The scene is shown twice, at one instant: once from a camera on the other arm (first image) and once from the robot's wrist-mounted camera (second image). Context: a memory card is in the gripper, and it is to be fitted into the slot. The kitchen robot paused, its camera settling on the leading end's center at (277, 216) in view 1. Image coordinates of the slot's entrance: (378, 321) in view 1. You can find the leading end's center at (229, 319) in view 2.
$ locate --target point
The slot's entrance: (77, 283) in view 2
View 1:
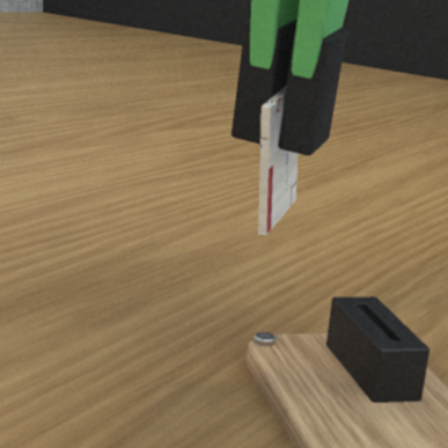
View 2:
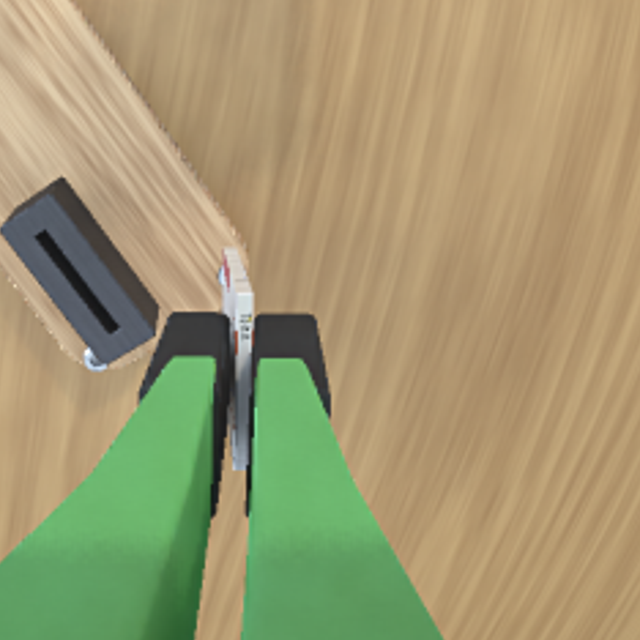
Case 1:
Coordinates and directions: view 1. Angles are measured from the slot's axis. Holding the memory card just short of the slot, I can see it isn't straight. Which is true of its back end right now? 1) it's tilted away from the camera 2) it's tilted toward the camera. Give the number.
2
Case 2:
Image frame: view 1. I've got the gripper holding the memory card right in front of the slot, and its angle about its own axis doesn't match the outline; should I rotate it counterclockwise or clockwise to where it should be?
Rotate it 34° counterclockwise.
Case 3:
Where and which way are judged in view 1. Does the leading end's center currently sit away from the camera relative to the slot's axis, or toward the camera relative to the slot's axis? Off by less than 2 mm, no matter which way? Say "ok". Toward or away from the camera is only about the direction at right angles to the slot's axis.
away
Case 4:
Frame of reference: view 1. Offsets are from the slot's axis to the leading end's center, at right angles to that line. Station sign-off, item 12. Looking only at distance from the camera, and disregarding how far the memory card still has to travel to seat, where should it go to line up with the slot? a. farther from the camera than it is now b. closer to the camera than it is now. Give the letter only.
b
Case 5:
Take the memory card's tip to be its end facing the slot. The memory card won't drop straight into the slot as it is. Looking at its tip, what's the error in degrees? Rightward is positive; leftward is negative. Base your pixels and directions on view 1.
+3°
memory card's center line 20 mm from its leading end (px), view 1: (280, 140)
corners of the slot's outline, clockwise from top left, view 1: (356, 303), (365, 303), (402, 340), (392, 340)
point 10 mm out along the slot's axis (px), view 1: (383, 283)
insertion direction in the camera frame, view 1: [-0.11, 0.95, 0.29]
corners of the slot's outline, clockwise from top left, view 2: (34, 237), (45, 229), (120, 328), (109, 335)
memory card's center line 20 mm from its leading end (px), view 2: (237, 356)
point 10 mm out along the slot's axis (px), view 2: (69, 303)
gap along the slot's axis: 22.8 mm
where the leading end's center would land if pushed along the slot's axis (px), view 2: (226, 270)
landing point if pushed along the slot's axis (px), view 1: (268, 301)
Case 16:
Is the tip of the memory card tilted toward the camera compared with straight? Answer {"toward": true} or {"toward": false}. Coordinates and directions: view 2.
{"toward": false}
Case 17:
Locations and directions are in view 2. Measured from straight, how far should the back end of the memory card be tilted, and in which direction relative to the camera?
9°, away from the camera
